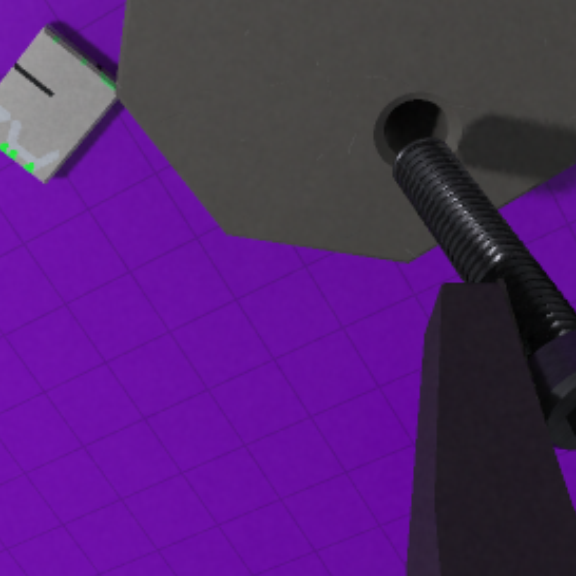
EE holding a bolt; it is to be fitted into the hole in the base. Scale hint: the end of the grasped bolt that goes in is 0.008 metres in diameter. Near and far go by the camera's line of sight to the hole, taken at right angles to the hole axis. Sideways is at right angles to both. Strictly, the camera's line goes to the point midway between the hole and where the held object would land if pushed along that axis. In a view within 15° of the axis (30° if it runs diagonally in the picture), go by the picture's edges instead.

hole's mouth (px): [417, 133]
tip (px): [420, 162]
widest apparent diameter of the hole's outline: 66 px
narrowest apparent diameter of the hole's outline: 59 px
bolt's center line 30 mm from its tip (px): [531, 316]
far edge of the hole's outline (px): [426, 161]
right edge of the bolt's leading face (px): [448, 148]
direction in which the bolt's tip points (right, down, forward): [-0.18, -0.59, 0.79]
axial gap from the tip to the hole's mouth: 8.7 mm
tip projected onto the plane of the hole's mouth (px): [413, 139]
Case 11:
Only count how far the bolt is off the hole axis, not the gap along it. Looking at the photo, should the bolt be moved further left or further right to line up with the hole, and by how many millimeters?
Further right, 0.8 mm
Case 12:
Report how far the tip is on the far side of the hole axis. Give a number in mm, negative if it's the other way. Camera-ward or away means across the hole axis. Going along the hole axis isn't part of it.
0.6
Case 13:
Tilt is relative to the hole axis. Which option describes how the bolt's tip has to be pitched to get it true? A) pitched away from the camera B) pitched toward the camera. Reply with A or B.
A
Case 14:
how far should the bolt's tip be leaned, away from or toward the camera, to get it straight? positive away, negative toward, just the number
+19.0°
